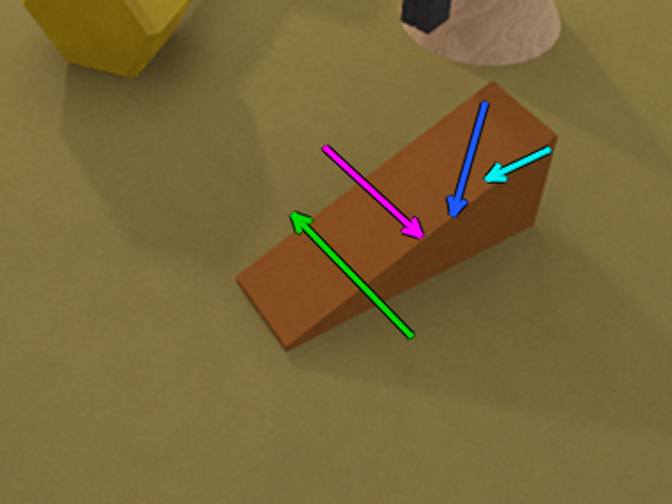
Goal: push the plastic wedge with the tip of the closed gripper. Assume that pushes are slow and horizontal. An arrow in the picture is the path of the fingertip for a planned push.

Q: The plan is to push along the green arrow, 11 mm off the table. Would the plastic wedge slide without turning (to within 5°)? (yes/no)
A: no
